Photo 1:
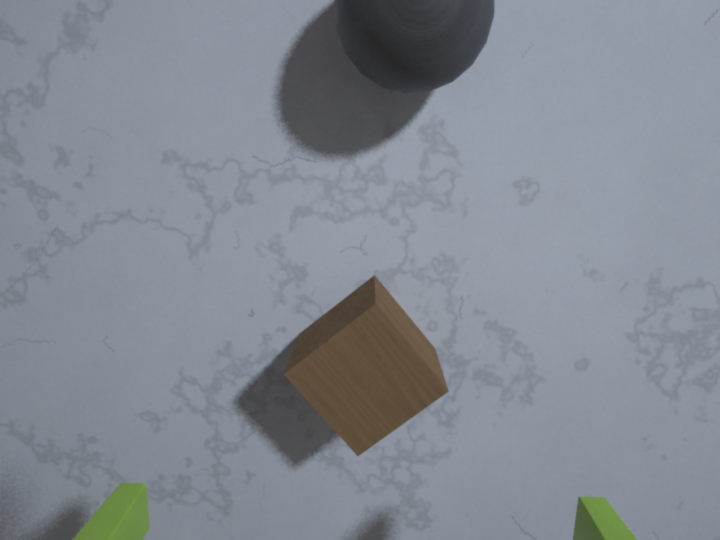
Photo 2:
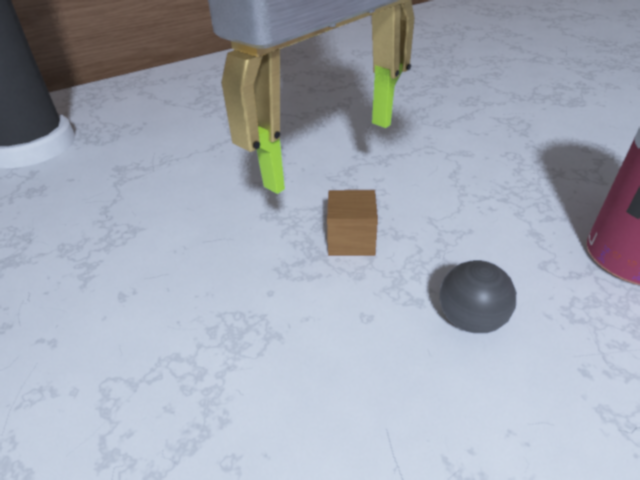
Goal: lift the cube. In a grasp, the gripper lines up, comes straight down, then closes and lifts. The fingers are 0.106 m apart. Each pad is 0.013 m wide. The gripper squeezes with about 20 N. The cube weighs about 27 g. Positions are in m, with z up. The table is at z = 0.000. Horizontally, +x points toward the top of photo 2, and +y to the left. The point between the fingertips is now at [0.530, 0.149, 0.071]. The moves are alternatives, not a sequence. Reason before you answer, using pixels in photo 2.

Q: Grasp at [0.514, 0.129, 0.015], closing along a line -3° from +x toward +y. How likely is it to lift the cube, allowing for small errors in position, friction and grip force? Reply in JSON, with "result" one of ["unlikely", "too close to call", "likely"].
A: Open fingertips: [362, 278] and [360, 188]
Their height above the table: 0.015 m
Way in: clear.
The fingers overlap it by 0.021 m from their tips.
Width at the pads: 0.035 m
Once gripped, the pads press on it head-on.
Weight: about 27 g
Center of mass: [351, 222], 0.007 m horizontally from the middle of where it's gripped
The pads can hold that.
Answer: {"result": "likely"}

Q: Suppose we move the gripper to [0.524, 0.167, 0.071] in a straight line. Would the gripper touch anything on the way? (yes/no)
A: Path of the gripper's tip: [333, 152] to [307, 157]
Height above the table: 0.071 m to 0.071 m
Nothing is in the way.
Answer: no

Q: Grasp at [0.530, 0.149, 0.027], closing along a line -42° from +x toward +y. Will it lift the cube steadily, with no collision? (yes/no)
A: Open fingertips: [284, 237] and [375, 174]
Their height above the table: 0.027 m
Way in: clear.
The fingers overlap it by 0.009 m from their tips.
They meet a corner or a slope.
That's too steep for friction to hold.
Answer: no
